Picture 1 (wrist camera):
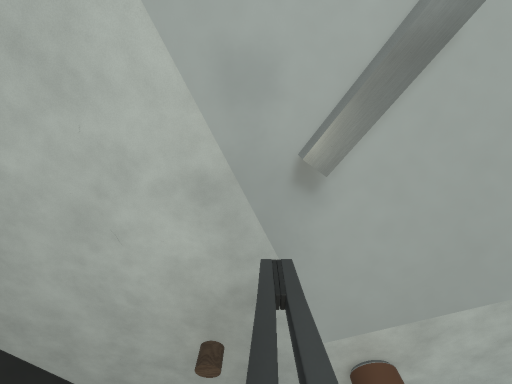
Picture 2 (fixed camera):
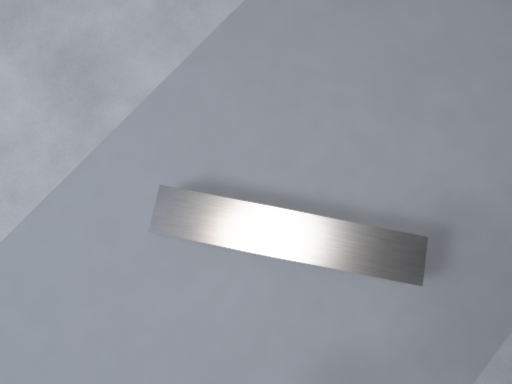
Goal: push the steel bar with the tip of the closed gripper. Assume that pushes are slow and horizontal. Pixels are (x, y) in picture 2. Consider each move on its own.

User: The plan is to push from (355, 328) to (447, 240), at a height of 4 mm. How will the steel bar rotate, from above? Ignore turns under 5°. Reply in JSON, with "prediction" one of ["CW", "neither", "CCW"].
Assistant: {"prediction": "CCW"}

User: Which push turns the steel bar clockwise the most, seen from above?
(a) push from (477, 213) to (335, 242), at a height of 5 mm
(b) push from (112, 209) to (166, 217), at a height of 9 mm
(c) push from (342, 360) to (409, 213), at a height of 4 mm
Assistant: (a)

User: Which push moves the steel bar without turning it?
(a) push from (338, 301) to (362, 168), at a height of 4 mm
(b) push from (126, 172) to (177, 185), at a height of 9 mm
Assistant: (b)
